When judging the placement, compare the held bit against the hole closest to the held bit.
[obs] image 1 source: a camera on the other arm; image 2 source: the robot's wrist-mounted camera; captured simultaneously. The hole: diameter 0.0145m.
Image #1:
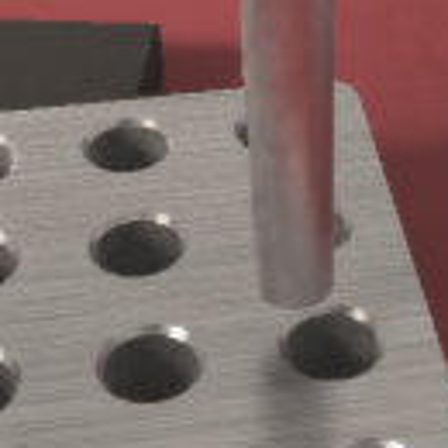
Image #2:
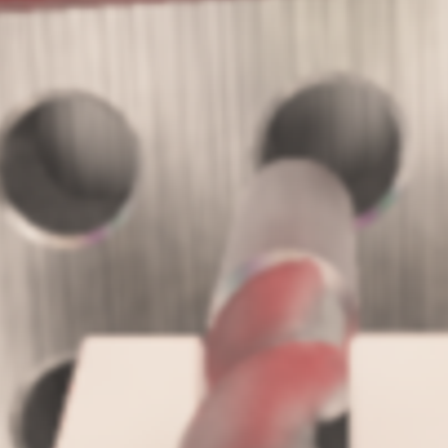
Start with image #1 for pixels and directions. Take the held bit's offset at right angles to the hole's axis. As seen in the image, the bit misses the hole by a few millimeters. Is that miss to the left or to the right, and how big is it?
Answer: To the left, 5.5 mm
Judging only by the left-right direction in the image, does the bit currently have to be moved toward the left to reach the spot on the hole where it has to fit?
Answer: No
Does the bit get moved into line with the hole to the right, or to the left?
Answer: right
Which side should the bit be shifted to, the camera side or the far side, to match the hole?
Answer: The camera side, 3.1 mm.
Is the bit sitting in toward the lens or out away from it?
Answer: out
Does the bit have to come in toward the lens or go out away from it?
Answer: in
